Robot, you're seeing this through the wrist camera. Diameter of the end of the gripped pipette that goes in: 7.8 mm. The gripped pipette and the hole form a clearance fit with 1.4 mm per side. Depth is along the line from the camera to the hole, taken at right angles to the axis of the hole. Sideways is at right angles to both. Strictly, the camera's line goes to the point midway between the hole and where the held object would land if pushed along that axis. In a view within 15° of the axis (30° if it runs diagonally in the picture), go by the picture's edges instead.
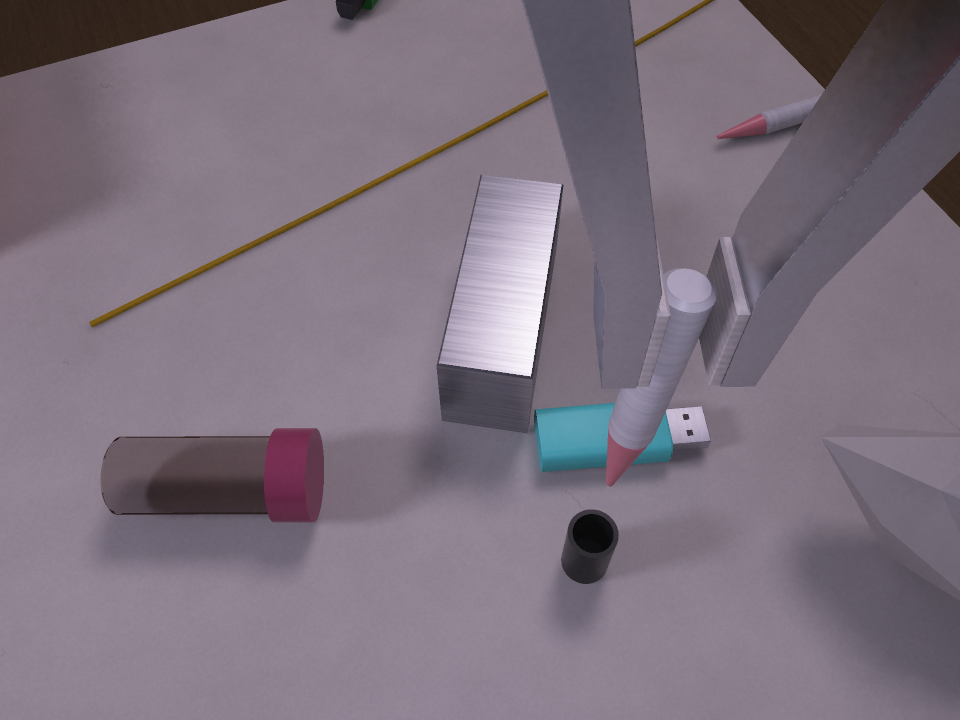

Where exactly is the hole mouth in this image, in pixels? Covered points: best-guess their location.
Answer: (593, 533)
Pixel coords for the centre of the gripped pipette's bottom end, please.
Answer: (609, 482)
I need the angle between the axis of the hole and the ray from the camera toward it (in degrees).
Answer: 21 degrees
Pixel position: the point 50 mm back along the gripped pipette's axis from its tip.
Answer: (676, 318)
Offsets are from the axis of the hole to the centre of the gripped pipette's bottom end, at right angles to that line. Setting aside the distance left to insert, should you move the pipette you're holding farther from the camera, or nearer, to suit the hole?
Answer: Farther
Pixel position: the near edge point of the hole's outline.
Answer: (587, 552)
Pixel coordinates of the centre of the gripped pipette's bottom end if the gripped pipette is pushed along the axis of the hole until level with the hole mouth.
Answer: (581, 573)
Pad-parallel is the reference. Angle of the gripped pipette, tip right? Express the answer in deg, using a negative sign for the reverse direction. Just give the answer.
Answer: -4
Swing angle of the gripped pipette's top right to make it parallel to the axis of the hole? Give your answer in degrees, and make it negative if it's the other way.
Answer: -2
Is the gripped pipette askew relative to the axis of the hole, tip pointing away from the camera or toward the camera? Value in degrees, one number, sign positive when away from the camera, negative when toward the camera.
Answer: -6
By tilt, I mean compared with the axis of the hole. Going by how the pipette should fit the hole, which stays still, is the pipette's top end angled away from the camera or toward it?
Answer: The top end is angled 6 degrees away from the camera.
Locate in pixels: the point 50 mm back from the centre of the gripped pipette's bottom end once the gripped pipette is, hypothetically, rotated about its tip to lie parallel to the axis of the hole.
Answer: (654, 340)
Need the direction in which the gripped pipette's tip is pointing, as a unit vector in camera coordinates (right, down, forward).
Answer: [-0.06, 0.59, 0.80]
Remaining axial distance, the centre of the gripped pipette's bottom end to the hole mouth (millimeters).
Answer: 56.8 mm
